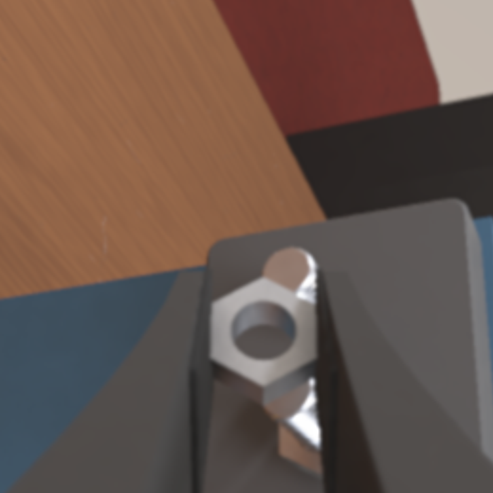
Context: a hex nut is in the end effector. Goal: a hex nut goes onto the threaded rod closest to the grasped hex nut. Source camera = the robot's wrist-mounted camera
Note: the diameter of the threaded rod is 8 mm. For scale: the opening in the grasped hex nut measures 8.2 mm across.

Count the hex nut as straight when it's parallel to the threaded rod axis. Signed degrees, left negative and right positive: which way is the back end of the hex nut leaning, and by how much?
+21°

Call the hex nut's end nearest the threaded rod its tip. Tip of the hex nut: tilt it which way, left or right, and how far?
21° to the right

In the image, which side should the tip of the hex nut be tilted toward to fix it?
Right

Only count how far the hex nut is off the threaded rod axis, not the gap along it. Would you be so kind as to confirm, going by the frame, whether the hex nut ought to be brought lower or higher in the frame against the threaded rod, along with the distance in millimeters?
Lower, 1.7 mm

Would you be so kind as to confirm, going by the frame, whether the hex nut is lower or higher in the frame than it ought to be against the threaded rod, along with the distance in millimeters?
Higher, 1.7 mm

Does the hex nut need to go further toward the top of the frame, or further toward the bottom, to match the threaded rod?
Further toward the bottom
